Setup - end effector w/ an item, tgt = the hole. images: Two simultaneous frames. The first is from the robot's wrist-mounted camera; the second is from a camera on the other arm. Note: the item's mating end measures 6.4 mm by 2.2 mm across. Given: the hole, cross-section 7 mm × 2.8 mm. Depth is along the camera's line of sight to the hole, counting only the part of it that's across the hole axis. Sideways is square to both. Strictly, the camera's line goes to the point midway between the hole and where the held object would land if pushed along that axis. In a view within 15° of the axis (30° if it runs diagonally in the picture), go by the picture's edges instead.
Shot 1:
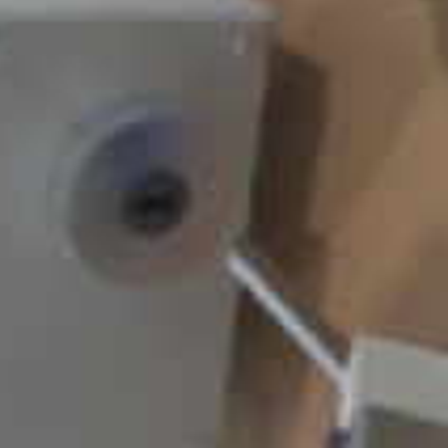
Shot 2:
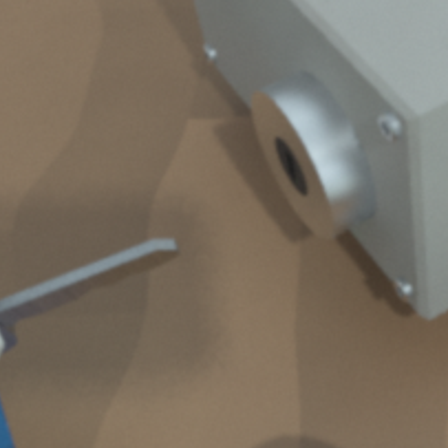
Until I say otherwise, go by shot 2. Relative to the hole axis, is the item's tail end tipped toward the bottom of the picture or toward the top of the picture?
Up

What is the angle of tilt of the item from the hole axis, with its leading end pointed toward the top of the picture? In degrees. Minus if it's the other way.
-4.6

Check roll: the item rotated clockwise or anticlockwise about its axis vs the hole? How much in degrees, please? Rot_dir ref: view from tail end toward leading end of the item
Hard to tell from this view: probably between 28.0 deg clockwise and 1.0 deg anticlockwise. A closer look or another angle would help.

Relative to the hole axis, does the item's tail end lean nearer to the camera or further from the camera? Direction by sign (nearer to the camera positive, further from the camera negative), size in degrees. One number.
-18.6

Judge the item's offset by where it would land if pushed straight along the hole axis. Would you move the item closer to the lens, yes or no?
No

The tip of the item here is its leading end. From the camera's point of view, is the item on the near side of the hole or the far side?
The near side.
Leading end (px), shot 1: [234, 242]
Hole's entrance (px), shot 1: [155, 203]
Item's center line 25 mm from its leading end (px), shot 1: [338, 353]
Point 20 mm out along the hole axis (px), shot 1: [212, 256]
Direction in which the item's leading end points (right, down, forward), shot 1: [-0.65, -0.65, 0.39]
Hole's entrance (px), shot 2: [291, 166]
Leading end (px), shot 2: [177, 246]
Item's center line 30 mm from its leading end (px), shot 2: [18, 309]
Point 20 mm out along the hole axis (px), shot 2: [195, 213]
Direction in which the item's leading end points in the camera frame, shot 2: [0.93, -0.37, 0.01]
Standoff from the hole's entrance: 26 mm
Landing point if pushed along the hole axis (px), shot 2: [305, 183]
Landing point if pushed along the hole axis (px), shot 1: [157, 174]

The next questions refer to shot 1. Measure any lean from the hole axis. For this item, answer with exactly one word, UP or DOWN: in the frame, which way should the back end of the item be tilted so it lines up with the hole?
UP

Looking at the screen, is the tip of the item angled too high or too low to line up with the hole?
Too high
